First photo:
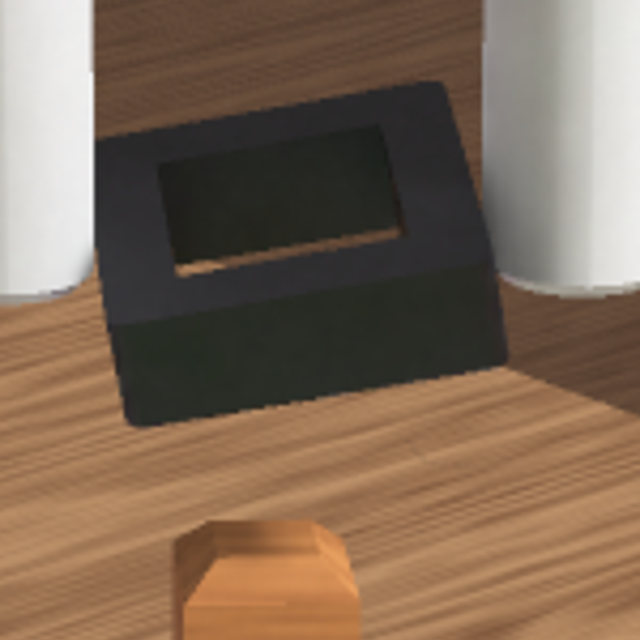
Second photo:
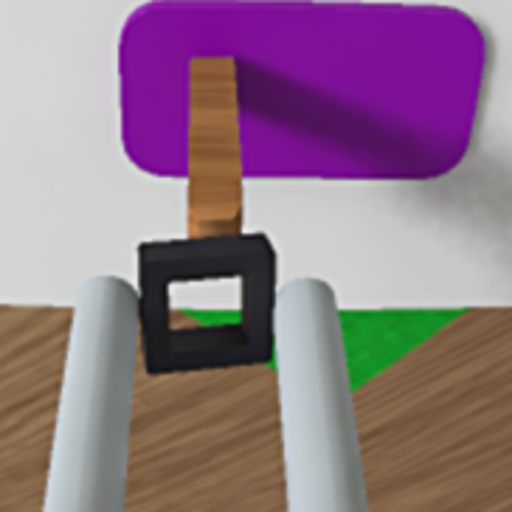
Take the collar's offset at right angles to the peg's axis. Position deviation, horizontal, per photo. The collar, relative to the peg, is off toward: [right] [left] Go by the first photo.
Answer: Right
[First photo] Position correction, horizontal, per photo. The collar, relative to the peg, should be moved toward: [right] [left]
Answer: Left
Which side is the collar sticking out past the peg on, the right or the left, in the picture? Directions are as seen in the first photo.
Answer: right
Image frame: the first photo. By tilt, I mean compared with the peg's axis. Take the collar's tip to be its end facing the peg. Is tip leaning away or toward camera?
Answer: away
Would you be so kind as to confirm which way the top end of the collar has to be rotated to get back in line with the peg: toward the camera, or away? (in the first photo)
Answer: Away
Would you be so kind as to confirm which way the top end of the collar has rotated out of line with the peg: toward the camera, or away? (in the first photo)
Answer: Toward
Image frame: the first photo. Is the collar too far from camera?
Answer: Yes
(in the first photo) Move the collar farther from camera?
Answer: No
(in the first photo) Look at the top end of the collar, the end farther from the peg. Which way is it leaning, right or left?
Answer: Left
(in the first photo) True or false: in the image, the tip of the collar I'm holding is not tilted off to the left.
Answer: True
